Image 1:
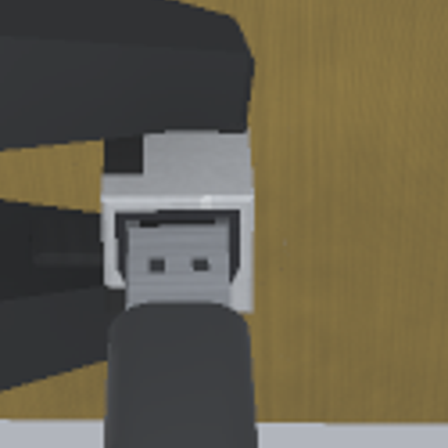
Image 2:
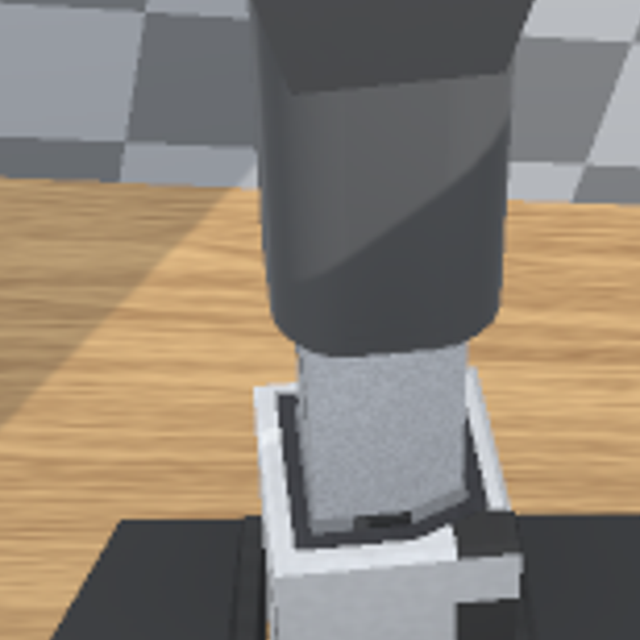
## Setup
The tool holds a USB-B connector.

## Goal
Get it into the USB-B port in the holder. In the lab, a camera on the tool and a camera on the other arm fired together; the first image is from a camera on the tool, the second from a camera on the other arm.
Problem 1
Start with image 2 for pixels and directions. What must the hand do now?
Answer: It's lined up and straight, so guide it straight in.
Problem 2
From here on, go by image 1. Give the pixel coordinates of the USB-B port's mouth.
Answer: (178, 258)
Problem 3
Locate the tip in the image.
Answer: (178, 261)
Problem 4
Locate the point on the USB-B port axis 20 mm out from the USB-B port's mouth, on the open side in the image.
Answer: (180, 417)
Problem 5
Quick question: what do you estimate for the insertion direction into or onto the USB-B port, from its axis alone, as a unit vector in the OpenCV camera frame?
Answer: [0.05, -0.54, 0.84]
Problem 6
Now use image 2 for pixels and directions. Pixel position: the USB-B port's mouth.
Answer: (380, 460)
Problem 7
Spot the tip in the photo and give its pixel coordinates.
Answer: (379, 454)
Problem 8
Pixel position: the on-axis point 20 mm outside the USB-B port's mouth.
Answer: (380, 146)
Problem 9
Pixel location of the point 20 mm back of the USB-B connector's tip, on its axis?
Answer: (378, 138)
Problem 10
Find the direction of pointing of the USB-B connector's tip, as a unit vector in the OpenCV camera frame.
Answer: [0.05, 0.76, 0.64]
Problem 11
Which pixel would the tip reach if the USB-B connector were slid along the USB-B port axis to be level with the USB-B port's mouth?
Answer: (379, 460)
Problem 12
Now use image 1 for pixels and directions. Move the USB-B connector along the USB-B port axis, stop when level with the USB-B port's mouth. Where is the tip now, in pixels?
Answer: (178, 258)
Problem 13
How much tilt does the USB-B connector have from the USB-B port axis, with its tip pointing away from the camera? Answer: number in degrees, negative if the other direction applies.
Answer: 0.0
